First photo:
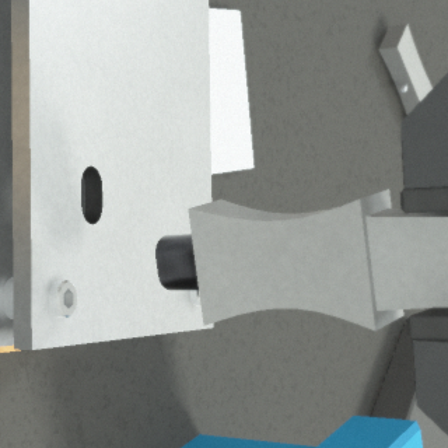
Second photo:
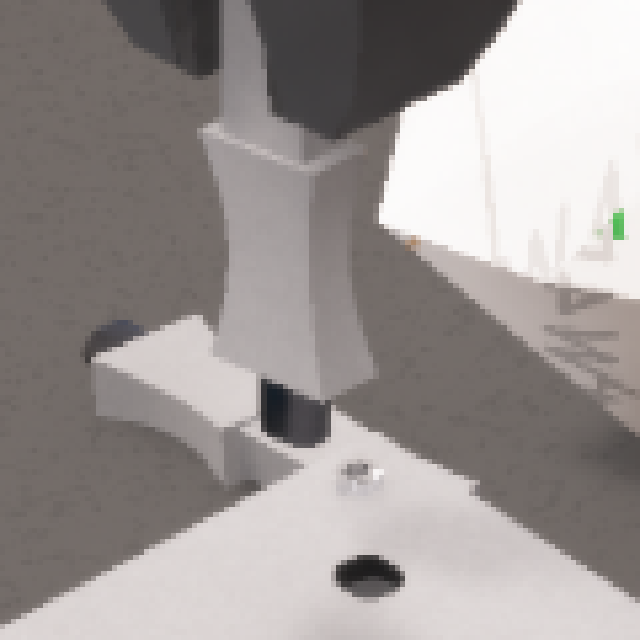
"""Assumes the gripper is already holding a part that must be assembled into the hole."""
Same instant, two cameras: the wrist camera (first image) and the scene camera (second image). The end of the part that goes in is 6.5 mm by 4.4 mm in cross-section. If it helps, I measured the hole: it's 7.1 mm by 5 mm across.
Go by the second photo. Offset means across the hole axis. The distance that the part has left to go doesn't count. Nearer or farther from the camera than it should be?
farther

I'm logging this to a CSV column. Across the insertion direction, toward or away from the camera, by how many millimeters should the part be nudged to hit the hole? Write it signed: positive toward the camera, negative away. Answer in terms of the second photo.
7.6

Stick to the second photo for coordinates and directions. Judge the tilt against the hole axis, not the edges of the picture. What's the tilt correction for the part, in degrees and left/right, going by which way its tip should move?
9° right

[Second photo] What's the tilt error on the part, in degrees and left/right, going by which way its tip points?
9° left

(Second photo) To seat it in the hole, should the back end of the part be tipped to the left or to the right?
left

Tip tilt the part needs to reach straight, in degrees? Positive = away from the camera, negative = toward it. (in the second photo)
+4°

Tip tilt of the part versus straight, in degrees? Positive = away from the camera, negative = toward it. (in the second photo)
-4°

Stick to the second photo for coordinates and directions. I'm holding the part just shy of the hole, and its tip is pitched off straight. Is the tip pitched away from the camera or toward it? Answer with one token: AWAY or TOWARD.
TOWARD

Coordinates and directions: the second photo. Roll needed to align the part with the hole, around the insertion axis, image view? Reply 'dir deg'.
cw 11

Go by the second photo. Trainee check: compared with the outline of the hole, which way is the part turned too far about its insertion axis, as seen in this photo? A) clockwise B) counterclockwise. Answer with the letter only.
B

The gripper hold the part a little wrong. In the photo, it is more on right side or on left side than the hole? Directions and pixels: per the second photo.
Left side
